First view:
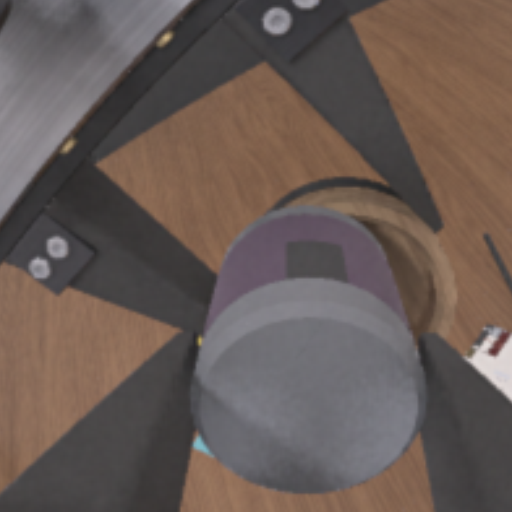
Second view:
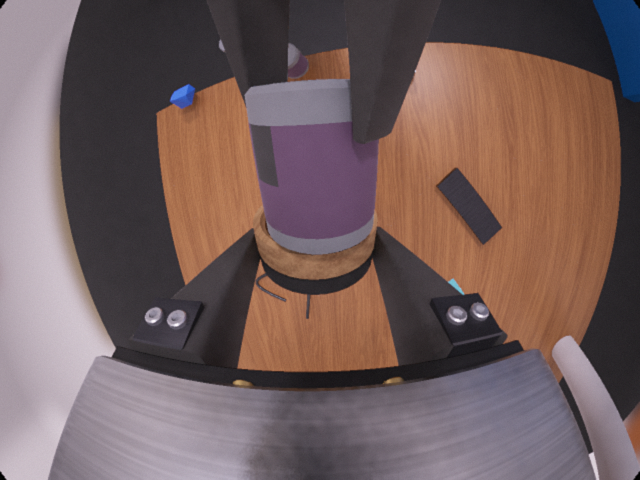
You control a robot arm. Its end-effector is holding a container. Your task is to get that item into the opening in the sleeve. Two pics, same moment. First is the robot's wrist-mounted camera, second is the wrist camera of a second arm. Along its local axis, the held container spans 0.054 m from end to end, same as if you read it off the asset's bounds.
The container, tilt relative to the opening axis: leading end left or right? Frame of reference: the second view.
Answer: right
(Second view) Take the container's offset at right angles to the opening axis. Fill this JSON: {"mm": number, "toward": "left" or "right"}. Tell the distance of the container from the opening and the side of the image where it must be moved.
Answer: {"mm": 2, "toward": "left"}
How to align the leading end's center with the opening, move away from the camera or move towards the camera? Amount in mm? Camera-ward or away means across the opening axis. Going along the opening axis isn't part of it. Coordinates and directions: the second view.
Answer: 14 mm away
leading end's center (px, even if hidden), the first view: (305, 284)
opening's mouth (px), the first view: (348, 306)
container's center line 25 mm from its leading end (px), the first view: (306, 333)
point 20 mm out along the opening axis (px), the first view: (352, 347)
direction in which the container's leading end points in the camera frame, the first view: [-0.04, -0.53, 0.85]
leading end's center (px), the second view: (320, 223)
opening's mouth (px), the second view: (314, 213)
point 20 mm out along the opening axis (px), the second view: (313, 173)
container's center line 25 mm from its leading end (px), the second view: (316, 164)
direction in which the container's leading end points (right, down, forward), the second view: [0.05, 0.79, 0.61]
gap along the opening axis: 4 mm
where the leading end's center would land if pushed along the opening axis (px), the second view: (320, 231)
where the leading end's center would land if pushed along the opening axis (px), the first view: (305, 277)
